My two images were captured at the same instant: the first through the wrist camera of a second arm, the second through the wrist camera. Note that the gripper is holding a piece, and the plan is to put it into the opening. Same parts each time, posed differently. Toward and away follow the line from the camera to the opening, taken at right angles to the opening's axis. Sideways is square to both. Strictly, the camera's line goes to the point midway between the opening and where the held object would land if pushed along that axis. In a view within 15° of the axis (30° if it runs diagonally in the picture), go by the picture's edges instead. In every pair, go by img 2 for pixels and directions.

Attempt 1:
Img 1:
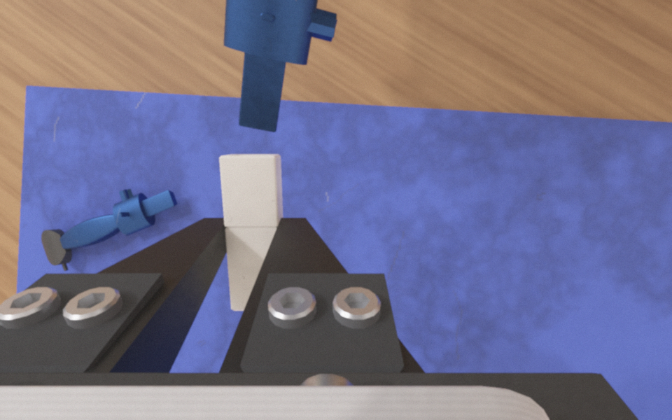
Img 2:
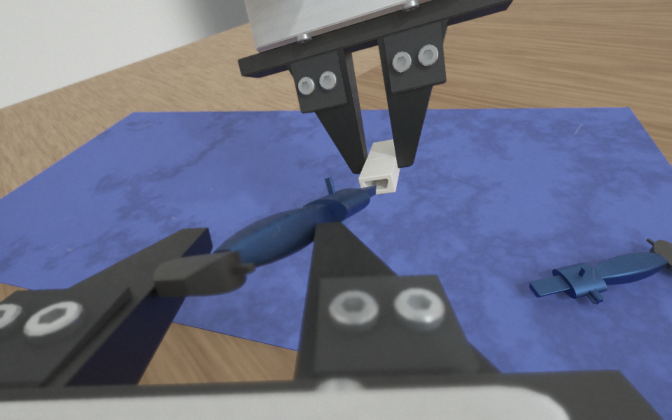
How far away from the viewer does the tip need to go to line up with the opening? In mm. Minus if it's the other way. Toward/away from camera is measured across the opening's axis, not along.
0.0

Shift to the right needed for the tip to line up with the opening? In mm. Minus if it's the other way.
2.2

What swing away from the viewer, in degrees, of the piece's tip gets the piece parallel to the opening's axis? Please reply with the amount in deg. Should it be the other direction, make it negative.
-9

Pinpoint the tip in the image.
(367, 191)

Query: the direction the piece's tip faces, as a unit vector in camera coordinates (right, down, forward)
[0.51, -0.27, 0.82]

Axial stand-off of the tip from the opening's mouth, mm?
5.6 mm

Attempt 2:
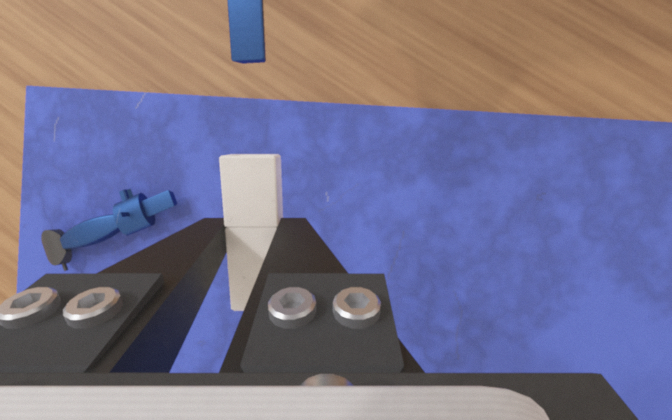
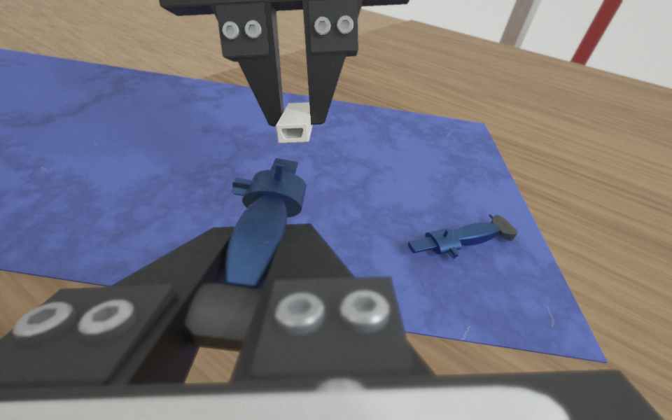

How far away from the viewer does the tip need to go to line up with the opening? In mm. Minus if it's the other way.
-3.6

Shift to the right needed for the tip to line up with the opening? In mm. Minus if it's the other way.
-1.7

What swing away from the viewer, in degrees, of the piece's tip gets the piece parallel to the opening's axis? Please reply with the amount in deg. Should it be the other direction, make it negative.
0

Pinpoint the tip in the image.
(286, 164)

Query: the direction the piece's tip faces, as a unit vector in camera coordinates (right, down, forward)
[0.01, -0.52, 0.86]

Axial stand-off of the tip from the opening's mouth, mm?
18.9 mm

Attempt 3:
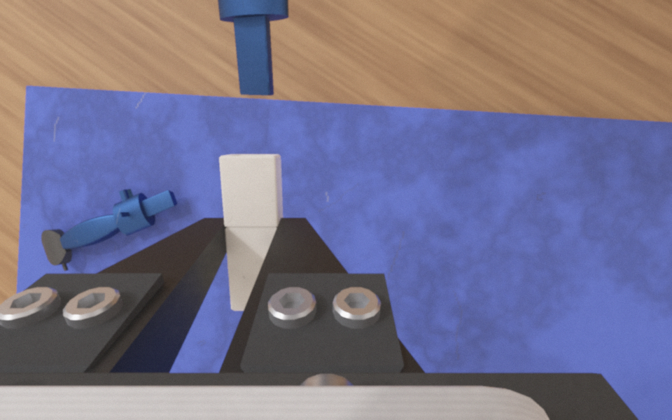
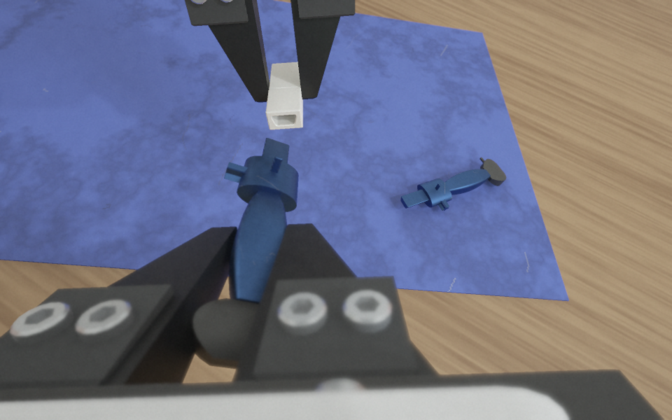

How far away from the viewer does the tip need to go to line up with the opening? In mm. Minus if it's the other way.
-1.1

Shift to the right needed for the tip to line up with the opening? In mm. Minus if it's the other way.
1.9

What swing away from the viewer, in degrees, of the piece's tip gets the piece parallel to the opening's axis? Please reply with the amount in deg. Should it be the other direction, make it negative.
-8

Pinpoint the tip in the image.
(276, 145)

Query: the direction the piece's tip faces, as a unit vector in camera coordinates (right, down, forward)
[-0.05, -0.66, 0.75]

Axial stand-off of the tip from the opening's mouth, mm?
11.9 mm

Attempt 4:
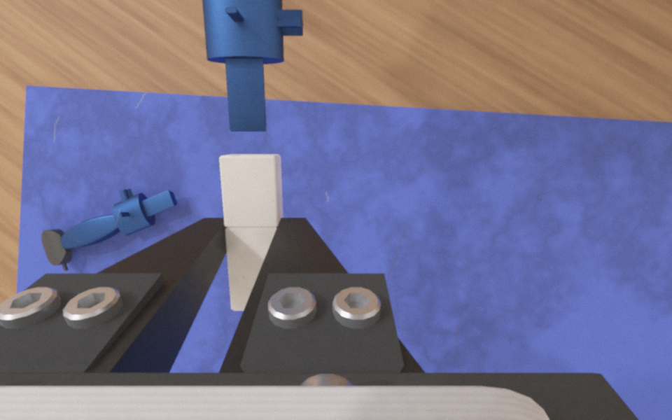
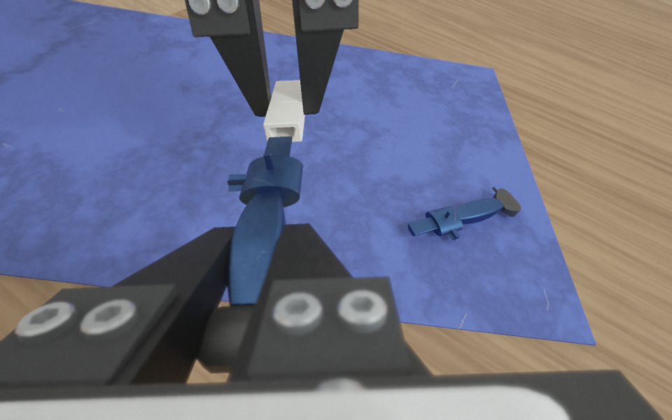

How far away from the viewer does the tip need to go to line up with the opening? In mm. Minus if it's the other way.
0.1

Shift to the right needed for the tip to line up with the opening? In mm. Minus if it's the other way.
0.0

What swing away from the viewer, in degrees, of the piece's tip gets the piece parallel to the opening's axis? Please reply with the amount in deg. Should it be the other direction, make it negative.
0

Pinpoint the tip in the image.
(281, 140)

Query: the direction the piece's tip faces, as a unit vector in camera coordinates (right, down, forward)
[-0.01, -0.69, 0.73]

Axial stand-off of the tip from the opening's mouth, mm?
4.8 mm

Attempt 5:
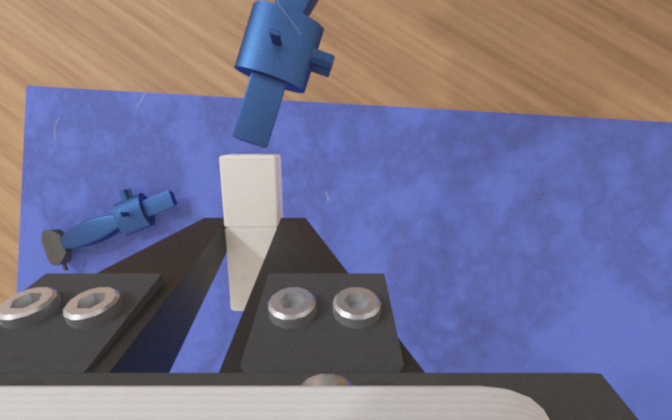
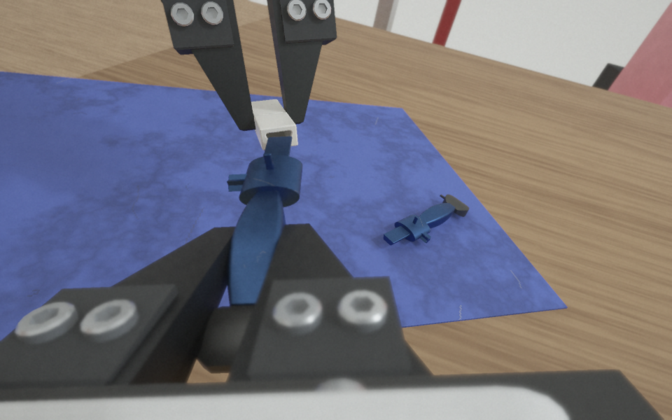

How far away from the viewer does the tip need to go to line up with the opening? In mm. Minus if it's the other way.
-0.1

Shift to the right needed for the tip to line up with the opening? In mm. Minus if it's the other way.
0.1

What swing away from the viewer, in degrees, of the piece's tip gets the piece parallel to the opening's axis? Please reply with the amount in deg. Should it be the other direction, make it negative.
3

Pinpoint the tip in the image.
(280, 140)

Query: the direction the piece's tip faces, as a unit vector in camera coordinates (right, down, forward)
[-0.02, -0.69, 0.73]

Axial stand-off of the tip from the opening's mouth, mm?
2.5 mm
